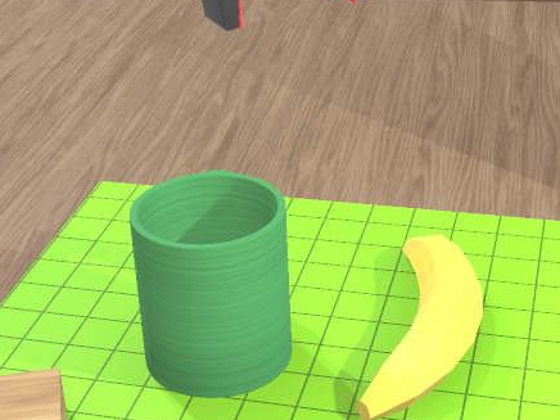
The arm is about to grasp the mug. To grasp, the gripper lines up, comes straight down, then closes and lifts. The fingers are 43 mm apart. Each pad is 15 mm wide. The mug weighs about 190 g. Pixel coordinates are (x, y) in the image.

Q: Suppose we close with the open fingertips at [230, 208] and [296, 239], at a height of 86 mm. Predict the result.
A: The fingers miss it, and close on air.
